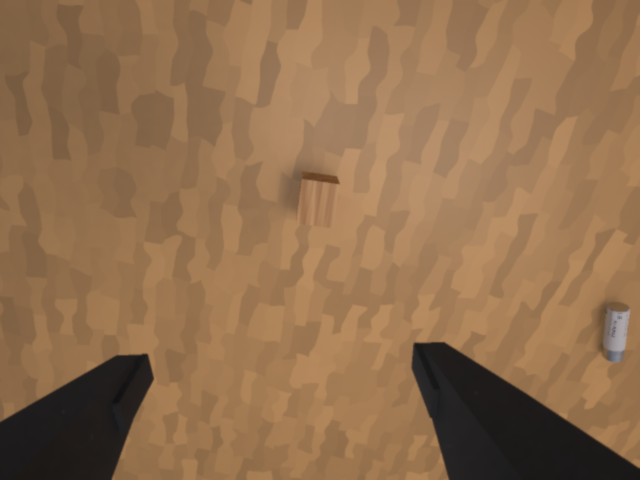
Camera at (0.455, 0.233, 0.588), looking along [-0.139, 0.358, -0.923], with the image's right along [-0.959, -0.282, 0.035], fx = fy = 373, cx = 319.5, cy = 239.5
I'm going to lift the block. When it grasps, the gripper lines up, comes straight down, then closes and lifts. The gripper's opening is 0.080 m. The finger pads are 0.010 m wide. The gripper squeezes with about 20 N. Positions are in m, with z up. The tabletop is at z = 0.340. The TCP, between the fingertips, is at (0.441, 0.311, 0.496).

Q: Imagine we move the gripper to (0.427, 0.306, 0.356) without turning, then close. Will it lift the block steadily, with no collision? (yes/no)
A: yes

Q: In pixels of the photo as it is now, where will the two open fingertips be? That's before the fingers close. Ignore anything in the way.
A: (255, 214) and (377, 210)

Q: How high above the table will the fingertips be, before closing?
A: 0.016 m

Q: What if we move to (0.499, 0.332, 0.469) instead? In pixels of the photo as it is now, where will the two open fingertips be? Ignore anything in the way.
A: (10, 328) and (227, 319)

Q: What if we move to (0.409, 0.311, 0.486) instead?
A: (258, 363) and (488, 353)
